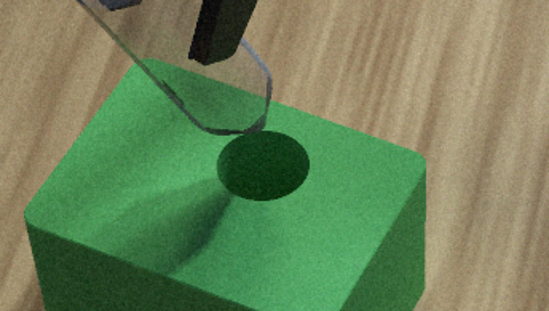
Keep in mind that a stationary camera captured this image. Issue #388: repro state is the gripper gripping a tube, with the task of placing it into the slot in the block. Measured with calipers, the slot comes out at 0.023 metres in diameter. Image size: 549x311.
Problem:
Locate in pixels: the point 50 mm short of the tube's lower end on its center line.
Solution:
(181, 38)

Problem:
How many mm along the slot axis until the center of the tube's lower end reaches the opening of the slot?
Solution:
14.1 mm

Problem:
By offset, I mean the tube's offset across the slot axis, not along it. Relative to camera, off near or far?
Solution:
Far

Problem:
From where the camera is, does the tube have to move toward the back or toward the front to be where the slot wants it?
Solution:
front

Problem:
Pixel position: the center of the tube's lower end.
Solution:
(255, 122)

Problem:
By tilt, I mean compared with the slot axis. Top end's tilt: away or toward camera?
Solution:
toward

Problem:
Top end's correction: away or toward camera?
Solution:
away

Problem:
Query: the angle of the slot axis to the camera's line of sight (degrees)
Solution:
41°

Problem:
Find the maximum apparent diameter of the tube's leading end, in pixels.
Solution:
23 px

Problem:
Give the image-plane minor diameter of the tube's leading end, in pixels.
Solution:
20 px

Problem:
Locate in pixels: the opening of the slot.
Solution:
(263, 165)

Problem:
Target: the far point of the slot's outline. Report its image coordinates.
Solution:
(260, 130)
